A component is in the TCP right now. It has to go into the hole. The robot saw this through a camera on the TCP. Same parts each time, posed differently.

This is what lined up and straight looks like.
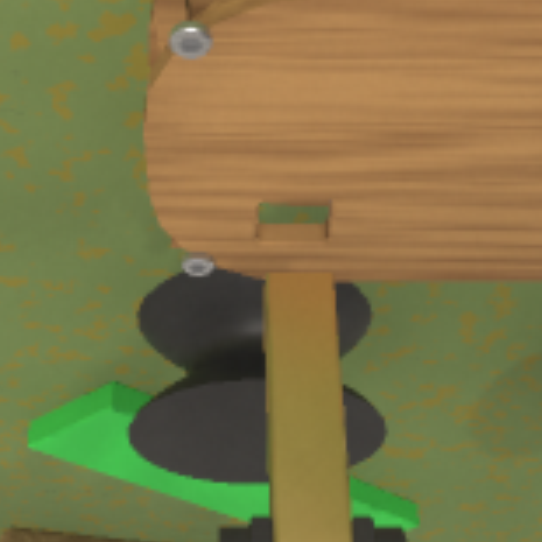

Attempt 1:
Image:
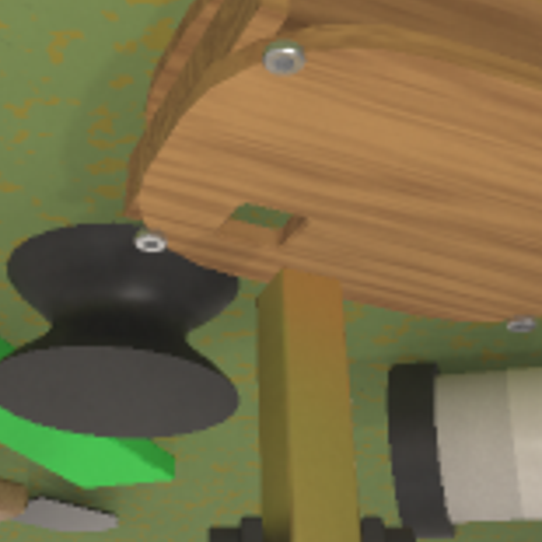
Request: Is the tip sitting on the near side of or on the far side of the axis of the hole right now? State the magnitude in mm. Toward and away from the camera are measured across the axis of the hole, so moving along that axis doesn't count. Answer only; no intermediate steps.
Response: near side, 4.1 mm
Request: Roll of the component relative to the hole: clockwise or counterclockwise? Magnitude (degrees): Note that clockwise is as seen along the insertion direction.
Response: 0 degrees
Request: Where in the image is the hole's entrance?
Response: (261, 228)

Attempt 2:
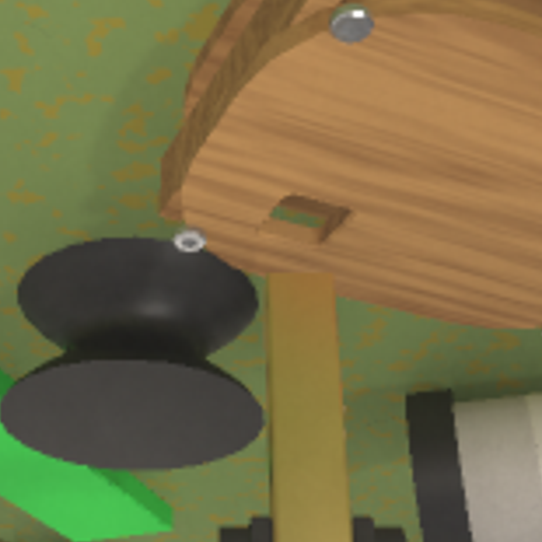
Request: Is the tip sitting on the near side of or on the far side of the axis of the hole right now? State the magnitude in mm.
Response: near side, 0.4 mm
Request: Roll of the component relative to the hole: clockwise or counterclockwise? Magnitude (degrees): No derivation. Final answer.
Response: counterclockwise, 24 degrees
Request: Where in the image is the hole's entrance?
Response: (304, 223)

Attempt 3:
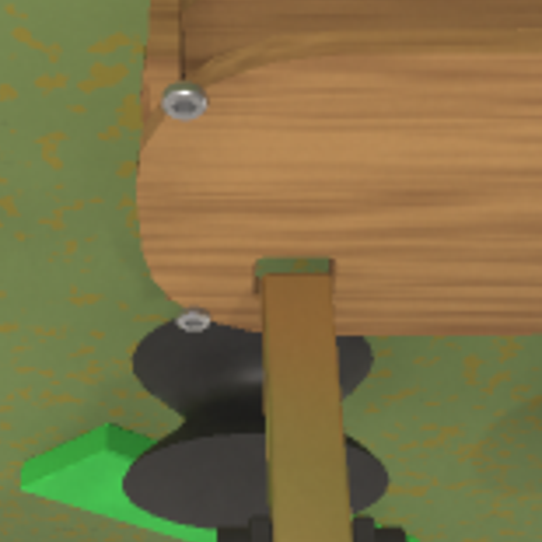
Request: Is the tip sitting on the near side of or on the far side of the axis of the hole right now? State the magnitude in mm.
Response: far side, 0.4 mm
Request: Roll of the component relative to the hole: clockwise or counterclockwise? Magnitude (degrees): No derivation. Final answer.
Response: 0 degrees
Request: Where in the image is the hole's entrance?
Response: (293, 280)

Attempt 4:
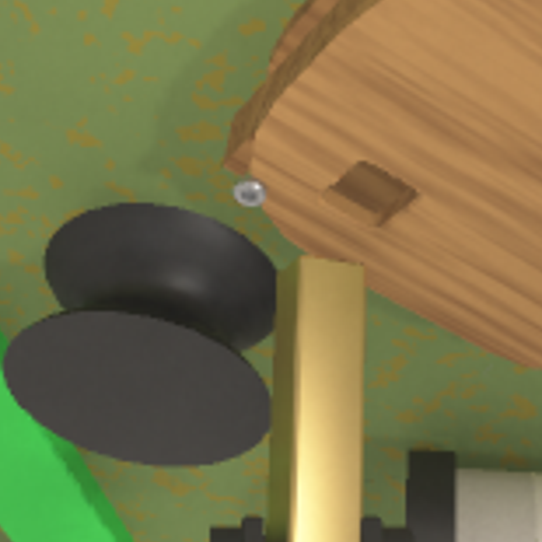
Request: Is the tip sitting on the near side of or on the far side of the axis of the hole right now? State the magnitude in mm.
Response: near side, 2.0 mm
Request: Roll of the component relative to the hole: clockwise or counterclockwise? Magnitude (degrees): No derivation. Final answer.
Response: counterclockwise, 12 degrees
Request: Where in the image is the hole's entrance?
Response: (369, 198)

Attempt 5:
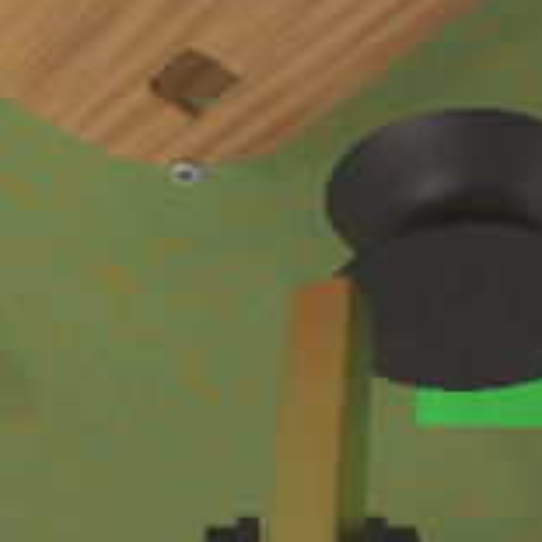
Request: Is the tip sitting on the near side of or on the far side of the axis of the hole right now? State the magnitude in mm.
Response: far side, 16.1 mm
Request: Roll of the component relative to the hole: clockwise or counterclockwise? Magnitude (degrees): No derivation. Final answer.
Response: clockwise, 22 degrees
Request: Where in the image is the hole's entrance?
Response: (196, 88)
